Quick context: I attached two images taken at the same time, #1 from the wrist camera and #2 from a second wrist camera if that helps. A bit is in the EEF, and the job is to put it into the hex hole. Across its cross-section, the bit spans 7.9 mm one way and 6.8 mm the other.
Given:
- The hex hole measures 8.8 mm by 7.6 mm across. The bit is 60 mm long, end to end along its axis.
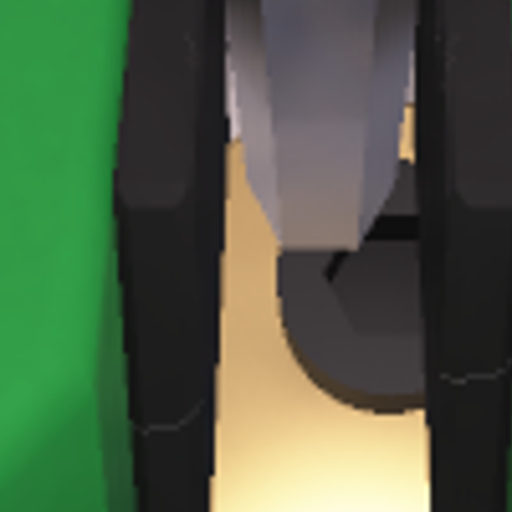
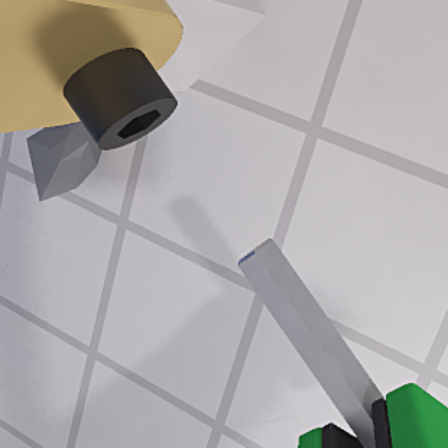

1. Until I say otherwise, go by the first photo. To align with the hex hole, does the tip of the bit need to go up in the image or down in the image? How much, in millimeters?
0 mm
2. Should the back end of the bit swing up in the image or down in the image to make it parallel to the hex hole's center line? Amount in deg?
0°
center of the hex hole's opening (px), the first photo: [390, 273]
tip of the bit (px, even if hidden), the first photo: [320, 184]
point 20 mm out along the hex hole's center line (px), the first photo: [399, 213]
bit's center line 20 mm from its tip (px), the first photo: [320, 91]
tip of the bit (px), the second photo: [254, 249]
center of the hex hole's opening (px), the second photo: [139, 124]
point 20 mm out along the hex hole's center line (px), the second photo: [206, 220]
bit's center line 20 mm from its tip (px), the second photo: [326, 352]
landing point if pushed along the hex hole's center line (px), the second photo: [155, 108]
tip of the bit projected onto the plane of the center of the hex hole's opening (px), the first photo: [321, 276]
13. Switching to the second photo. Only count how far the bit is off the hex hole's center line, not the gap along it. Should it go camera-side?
No.
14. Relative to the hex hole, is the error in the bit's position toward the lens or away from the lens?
Toward the lens
